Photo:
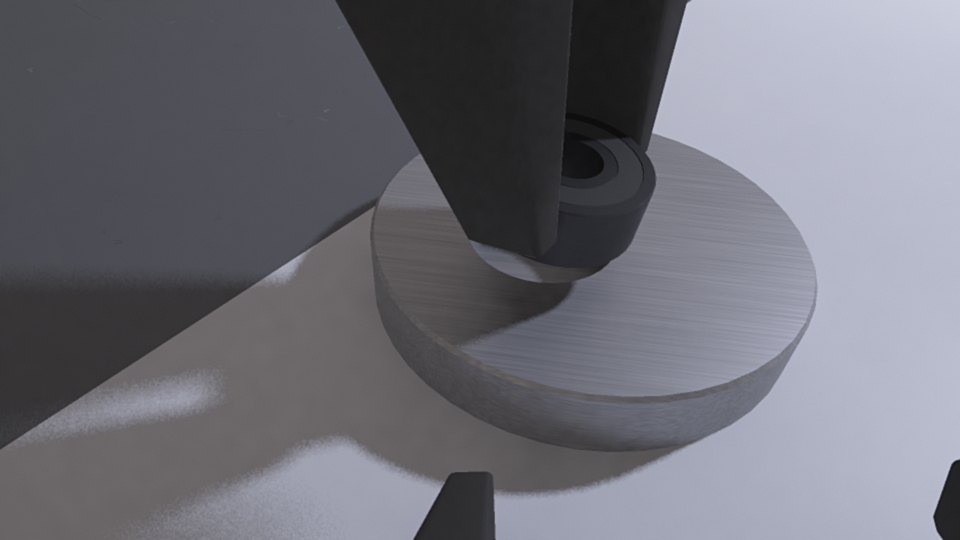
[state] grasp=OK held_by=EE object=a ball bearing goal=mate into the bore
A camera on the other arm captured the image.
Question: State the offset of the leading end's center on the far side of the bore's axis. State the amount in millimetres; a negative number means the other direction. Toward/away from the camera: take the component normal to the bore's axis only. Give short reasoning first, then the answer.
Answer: Leading end at [556, 209], bore at [542, 232]
Gap along the axis ≈ 9.7 mm
Pushed straight in, it lands at [550, 251]
Its miss has a component of 17.8 px nearer to the camera
Scale that way ≈ 3.22 px/mm
Offset = 17.8 / 3.22 = 5.5 mm
Final answer: -5.5
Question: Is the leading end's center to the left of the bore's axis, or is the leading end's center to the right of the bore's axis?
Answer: Right
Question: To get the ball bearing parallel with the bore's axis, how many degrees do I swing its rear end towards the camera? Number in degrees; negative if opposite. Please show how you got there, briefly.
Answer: If it were straight, the ball bearing would be seen about 54° from end-on
It's seen about 51° from end-on
Its rear end leans 54 - 51 = 3° nearer to the camera, so its leading end points further from the camera
Final answer: -3
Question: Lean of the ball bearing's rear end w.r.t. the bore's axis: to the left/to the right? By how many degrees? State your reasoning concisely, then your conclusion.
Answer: Leading end at [556, 209]
10 mm back along its center line: [570, 165]
If it were straight, that would be at [564, 161]
The difference has a component of 6.3 px to the right
At about 5.97 px/mm, that's 6.3 / 5.97 = 1.1 mm
Its rear end leans asin(1.1 / 10) = 6° that way, so its leading end points to the left
Final answer: Right, 6°
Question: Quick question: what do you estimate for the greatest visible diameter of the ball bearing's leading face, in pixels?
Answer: 161 px
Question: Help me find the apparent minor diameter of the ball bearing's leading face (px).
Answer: 101 px
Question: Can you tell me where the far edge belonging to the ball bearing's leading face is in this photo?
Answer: [563, 163]
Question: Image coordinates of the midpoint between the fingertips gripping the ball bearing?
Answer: [565, 195]
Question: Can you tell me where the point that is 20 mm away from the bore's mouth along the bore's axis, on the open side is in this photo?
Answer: [555, 142]
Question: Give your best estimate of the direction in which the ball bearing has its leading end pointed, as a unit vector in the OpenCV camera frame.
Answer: [-0.14, 0.68, 0.72]
